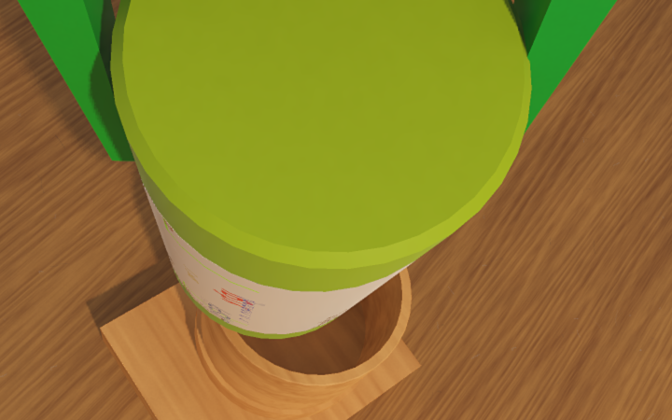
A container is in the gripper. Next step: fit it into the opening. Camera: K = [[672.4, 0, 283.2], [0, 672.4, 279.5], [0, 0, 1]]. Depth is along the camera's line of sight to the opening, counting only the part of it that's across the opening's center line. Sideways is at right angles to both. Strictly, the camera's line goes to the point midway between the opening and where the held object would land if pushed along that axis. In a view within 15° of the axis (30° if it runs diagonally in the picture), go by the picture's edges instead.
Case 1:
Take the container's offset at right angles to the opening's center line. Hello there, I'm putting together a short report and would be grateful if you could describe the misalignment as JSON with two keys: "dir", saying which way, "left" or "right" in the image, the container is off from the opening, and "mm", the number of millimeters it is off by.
{"dir": "left", "mm": 19.8}
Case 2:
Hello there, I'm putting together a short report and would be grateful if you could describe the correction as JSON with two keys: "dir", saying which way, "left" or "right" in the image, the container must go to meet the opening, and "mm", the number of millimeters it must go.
{"dir": "right", "mm": 19.8}
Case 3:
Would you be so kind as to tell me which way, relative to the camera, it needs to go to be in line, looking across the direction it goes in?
Away from the camera
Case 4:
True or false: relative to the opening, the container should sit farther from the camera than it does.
True
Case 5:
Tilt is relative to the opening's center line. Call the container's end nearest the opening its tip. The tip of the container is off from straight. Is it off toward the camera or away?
away
